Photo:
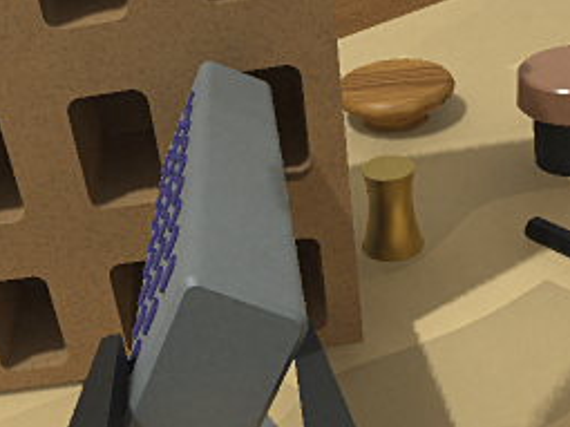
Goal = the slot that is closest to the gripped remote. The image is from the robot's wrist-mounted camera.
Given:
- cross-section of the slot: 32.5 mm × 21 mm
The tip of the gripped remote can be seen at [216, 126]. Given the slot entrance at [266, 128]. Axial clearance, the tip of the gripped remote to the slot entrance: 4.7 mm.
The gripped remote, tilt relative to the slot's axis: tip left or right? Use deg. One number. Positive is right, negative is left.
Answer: 1
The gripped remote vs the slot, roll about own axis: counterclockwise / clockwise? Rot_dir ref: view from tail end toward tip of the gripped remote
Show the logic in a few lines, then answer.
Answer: Across its tip, its midline runs from [185, 114] to [247, 138]
Matched to the slot, that would run from [184, 131] to [249, 121]
So it's rolled about 30° clockwise
Final answer: Clockwise
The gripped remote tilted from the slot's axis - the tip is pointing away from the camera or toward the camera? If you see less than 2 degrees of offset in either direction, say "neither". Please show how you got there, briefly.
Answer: Tip at [216, 126]
50 mm back along its center line: [214, 195]
If it were straight, that would be at [221, 228]
The difference has a component of 32.5 px toward the camera
At about 4.17 px/mm, that's 32.5 / 4.17 = 7.8 mm
Its tail end leans asin(7.8 / 50) = 9° that way, so its tip points away from the camera
Final answer: Away
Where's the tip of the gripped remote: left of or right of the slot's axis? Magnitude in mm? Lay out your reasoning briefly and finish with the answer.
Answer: Tip at [216, 126], slot at [266, 128]
Gap along the axis ≈ 4.7 mm
Pushed straight in, it lands at [216, 118]
Its miss has a component of 48.6 px left
Scale that way ≈ 3.92 px/mm
Offset = 48.6 / 3.92 = 12.4 mm
Final answer: Left, 12.4 mm
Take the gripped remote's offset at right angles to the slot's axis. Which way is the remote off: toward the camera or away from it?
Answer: Toward the camera, 4.2 mm.
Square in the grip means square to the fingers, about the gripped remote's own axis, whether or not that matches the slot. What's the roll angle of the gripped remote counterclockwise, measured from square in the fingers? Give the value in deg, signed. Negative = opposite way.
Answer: -30
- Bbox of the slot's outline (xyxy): [216, 62, 313, 190]
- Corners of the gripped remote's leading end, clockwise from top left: [205, 62], [269, 86], [226, 187], [166, 165]
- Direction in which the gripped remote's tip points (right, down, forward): [0.03, -0.45, 0.89]
